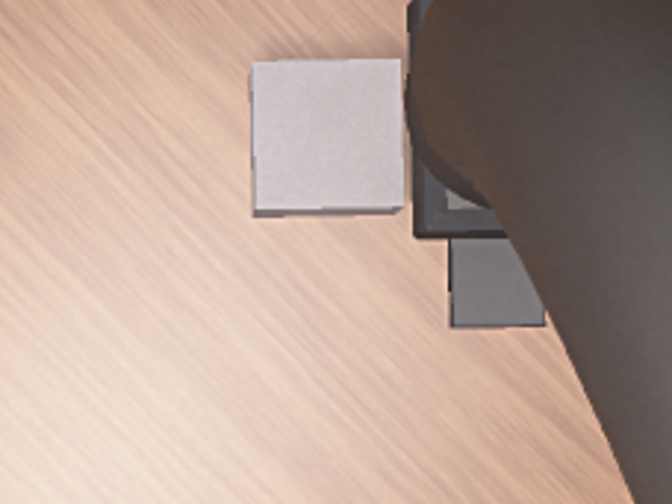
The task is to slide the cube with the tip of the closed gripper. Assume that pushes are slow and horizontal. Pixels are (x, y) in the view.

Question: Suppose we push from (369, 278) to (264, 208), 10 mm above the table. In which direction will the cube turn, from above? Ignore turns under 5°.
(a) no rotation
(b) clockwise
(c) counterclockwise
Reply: b
